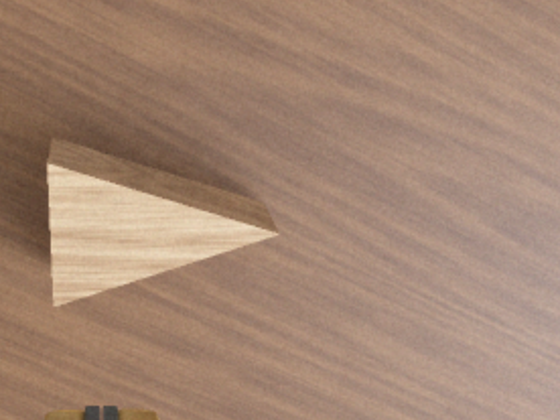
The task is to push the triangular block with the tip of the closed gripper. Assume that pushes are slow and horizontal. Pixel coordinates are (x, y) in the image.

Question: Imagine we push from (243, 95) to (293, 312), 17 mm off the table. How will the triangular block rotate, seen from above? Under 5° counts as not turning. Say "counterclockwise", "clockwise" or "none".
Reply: clockwise
